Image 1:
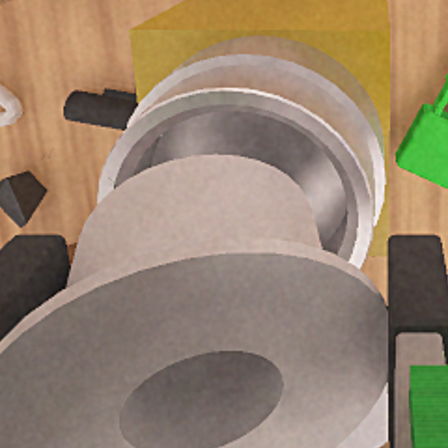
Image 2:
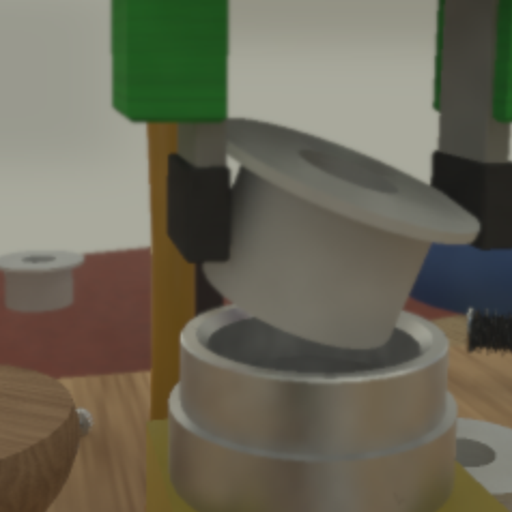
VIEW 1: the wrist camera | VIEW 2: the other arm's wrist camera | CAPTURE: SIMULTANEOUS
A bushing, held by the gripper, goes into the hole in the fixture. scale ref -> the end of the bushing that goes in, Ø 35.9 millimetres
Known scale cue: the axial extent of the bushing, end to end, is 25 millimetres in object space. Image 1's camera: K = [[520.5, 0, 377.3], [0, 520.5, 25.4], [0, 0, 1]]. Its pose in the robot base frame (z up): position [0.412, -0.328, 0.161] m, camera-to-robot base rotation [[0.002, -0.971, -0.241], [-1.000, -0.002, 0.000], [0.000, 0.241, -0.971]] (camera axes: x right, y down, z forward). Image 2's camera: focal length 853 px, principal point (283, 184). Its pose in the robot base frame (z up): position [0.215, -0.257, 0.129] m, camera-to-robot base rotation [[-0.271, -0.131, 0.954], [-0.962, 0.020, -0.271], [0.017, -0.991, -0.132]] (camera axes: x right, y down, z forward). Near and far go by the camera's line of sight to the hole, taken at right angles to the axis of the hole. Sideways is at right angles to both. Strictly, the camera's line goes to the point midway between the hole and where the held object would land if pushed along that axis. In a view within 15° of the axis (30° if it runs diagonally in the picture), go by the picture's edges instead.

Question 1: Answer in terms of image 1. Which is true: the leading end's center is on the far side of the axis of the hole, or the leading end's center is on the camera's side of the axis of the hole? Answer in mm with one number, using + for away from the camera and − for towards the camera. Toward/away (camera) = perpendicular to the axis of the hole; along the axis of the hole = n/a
2

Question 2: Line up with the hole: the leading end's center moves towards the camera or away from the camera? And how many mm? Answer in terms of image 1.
2 mm towards

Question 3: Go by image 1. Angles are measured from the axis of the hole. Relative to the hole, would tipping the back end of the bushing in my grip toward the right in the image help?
No

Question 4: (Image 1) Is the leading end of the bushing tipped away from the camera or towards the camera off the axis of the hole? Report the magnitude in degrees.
2° towards
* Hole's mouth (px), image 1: (235, 219)
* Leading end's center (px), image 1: (203, 246)
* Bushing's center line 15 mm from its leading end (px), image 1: (204, 331)
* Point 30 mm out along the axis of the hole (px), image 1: (167, 372)
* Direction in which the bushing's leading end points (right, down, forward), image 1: [-0.30, -0.41, 0.86]
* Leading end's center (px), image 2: (297, 295)
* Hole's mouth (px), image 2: (313, 332)
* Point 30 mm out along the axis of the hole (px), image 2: (317, 169)
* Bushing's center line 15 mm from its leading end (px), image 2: (327, 221)
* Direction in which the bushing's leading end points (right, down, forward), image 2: [-0.35, 0.91, 0.22]
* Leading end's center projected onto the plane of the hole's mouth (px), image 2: (296, 333)
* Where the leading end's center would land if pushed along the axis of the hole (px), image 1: (216, 219)
